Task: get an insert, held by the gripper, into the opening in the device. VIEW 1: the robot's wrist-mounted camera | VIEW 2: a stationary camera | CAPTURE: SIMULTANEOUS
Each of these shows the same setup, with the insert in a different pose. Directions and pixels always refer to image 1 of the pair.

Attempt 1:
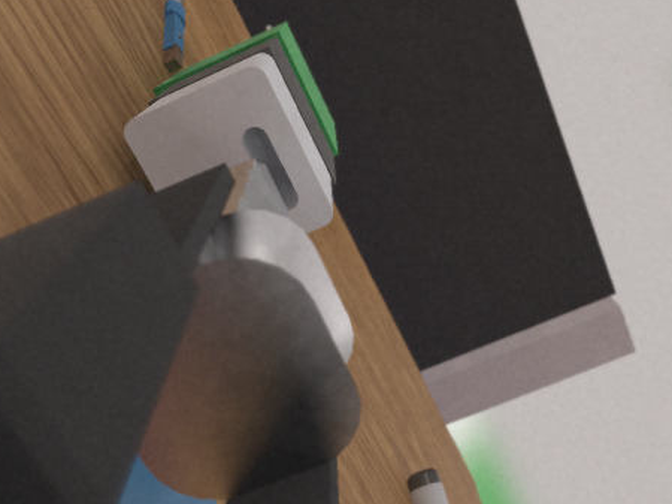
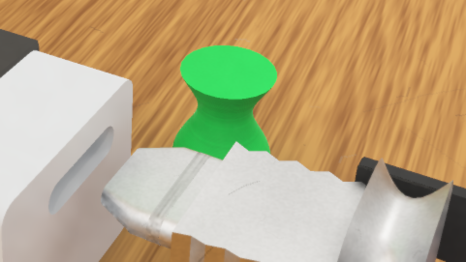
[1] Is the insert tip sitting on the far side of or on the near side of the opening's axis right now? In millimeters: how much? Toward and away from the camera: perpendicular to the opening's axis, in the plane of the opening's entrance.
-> 3 mm to the far side
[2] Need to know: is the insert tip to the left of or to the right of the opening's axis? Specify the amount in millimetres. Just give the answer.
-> 1 mm right
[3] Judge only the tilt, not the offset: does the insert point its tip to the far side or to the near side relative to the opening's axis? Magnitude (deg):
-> 0°
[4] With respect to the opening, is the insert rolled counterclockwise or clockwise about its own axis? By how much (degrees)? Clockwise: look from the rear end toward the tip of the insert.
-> 1° clockwise
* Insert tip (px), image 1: (269, 191)

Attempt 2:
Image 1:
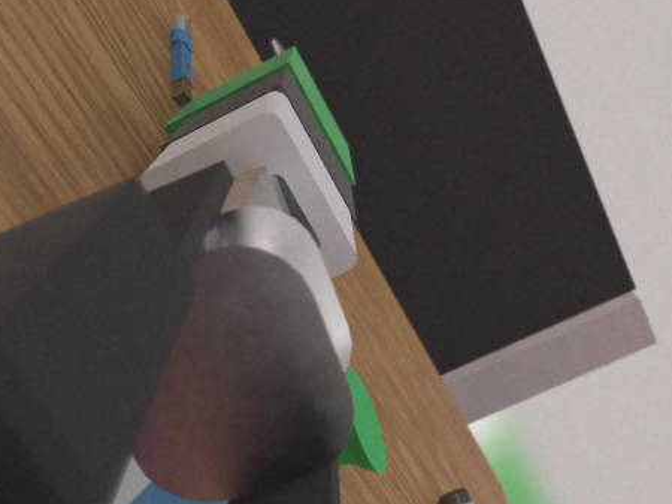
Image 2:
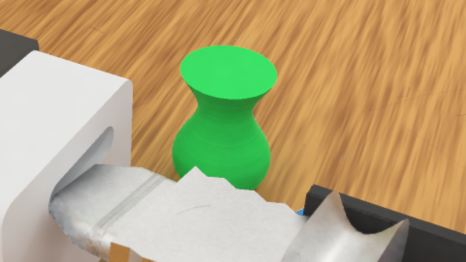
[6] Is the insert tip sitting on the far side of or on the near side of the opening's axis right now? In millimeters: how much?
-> 4 mm to the near side
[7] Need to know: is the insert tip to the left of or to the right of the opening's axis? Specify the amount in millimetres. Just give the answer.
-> 4 mm left
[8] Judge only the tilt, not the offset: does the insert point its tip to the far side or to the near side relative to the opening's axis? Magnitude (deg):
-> 4° to the far side
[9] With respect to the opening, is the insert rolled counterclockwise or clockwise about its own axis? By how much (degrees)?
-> 7° clockwise
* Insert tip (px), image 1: (277, 204)

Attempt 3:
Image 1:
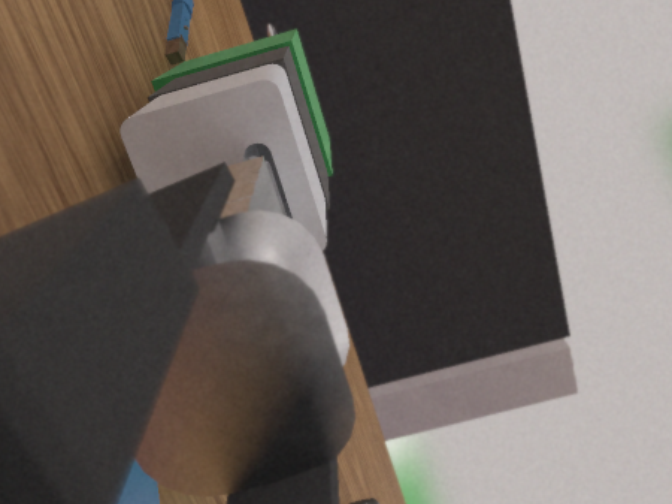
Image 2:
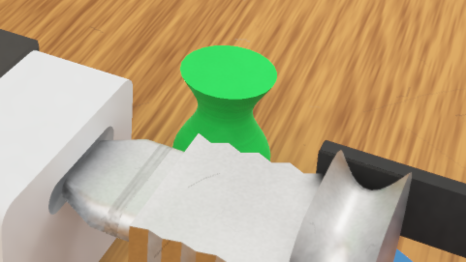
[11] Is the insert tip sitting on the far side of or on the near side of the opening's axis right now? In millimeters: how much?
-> 0 mm
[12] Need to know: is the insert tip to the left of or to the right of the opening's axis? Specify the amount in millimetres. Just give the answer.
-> 0 mm
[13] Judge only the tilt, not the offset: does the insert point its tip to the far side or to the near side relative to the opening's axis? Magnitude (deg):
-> 0°
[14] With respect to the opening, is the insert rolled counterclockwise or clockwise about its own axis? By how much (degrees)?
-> 0°
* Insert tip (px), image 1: (269, 189)

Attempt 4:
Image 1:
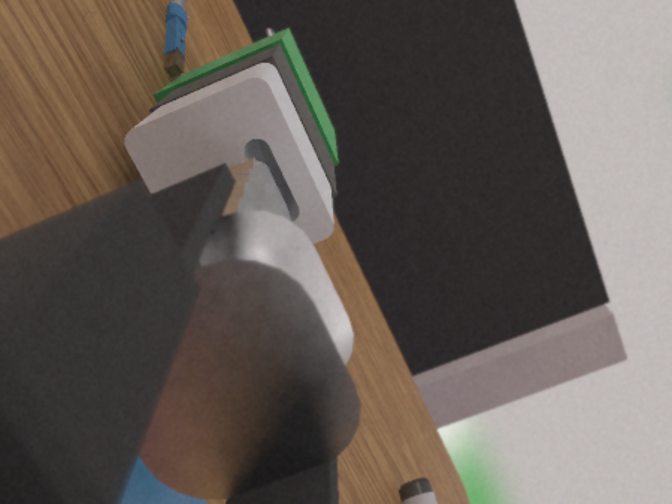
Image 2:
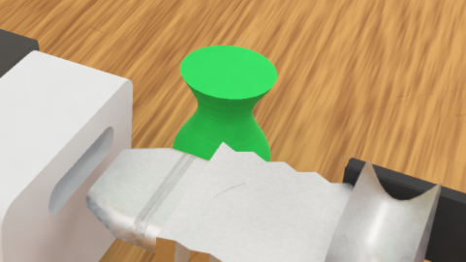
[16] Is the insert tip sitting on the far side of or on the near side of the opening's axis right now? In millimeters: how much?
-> 0 mm
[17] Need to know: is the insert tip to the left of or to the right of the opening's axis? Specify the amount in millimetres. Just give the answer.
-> 0 mm
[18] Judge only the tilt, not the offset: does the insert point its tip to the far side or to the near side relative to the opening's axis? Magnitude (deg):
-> 0°
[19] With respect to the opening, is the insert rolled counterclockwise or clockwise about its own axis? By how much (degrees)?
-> 0°
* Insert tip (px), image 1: (270, 190)
